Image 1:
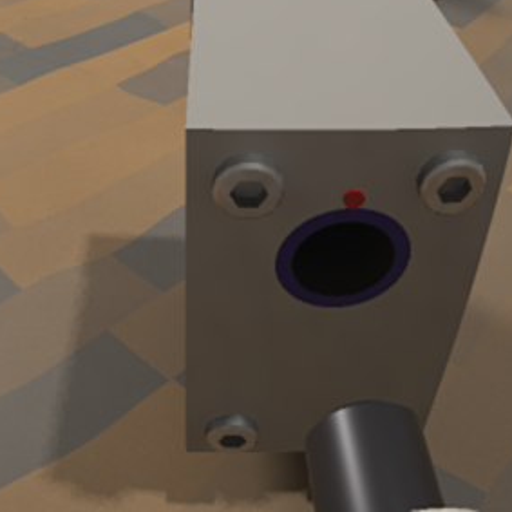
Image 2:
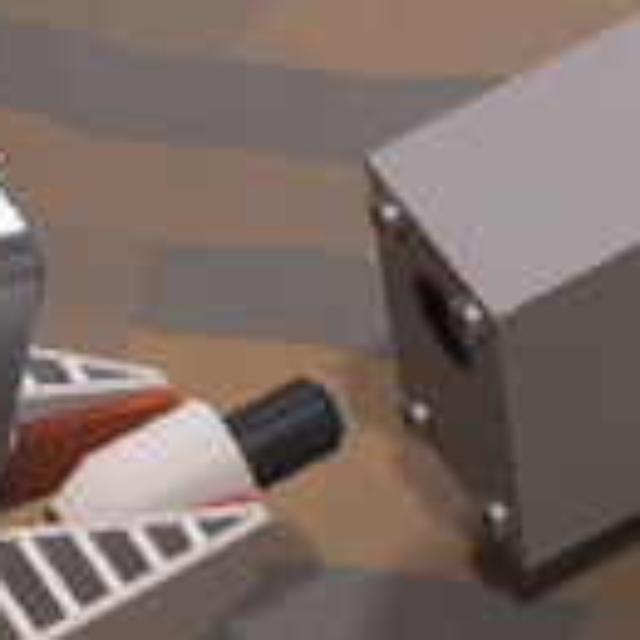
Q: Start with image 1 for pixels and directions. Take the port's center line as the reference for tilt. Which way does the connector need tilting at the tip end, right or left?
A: Right

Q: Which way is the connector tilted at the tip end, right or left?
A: Left

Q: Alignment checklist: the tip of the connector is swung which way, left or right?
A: left

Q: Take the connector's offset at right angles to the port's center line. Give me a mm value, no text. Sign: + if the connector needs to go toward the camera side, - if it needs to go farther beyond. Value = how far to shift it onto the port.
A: 4.8

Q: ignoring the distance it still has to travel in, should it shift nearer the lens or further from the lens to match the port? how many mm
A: nearer the lens, 4.8 mm

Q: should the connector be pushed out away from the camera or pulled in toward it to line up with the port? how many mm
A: pulled in toward the camera, 4.8 mm

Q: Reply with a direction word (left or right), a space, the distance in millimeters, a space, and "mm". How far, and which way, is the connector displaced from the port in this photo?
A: left 1.3 mm
